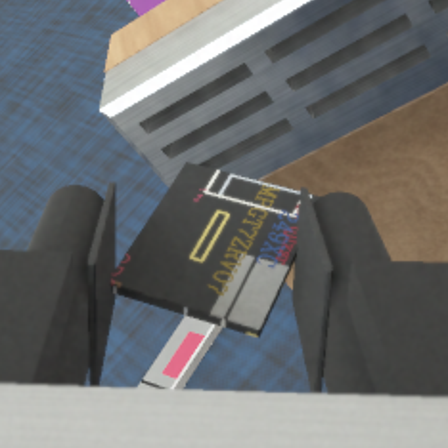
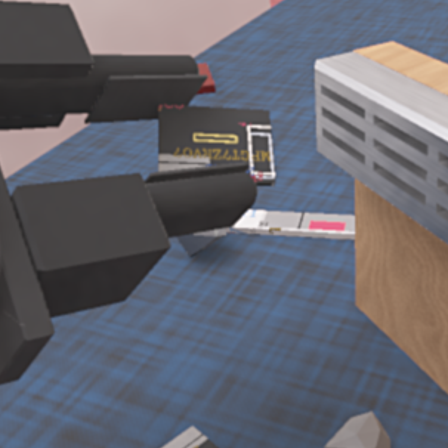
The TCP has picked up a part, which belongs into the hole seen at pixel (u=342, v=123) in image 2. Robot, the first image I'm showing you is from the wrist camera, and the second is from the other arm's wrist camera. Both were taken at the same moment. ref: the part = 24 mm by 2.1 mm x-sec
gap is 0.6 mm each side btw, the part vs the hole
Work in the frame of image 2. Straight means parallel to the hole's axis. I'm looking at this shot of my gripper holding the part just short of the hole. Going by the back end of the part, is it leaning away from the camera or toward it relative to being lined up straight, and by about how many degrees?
Away from the camera, 10°
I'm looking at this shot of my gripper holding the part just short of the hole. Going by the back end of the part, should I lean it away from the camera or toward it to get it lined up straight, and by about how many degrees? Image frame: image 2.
Toward the camera, 10°
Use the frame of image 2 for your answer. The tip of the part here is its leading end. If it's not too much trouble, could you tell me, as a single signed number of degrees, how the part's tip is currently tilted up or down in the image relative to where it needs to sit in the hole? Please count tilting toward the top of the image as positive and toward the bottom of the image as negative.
-17°
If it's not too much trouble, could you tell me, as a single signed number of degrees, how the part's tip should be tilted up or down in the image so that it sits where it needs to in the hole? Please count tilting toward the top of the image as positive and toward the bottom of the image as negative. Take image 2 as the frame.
+17°
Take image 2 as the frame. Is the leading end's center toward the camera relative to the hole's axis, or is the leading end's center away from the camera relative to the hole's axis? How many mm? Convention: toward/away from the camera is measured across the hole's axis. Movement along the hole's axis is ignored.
Toward, 11.1 mm
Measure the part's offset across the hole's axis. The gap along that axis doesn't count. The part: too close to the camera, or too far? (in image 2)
Too close
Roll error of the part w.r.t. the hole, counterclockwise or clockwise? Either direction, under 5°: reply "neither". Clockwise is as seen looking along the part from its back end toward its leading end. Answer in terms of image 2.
Clockwise
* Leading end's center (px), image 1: [252, 183]
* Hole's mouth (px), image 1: [216, 126]
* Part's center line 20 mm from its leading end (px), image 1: [210, 258]
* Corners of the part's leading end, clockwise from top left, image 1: [186, 161], [321, 196], [320, 205], [186, 170]
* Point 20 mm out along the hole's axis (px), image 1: [214, 188]
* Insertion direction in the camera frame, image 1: [0.05, -0.67, 0.74]
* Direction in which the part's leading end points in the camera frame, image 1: [0.38, -0.63, 0.67]
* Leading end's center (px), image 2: [272, 147]
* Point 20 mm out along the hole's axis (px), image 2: [285, 138]
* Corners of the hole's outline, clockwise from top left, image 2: [321, 105], [364, 132], [364, 142], [321, 115]
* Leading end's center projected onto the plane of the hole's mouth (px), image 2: [360, 123]
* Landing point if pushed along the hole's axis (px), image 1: [250, 87]
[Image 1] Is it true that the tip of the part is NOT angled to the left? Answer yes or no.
yes
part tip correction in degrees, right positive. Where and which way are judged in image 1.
-20
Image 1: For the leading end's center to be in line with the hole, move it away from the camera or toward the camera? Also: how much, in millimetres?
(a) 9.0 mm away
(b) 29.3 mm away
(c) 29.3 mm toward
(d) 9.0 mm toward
a
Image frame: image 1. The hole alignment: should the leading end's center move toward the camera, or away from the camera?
Away
